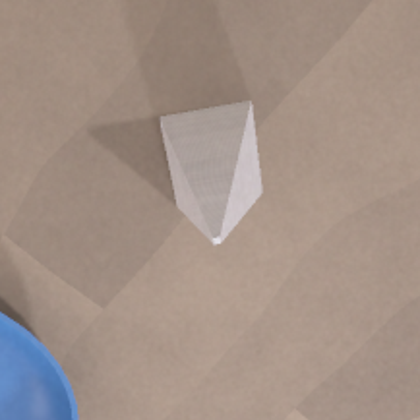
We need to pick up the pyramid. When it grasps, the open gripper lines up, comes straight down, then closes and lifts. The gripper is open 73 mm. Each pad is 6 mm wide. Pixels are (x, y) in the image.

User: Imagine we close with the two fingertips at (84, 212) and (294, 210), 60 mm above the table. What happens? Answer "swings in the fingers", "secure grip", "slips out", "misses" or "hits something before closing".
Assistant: secure grip
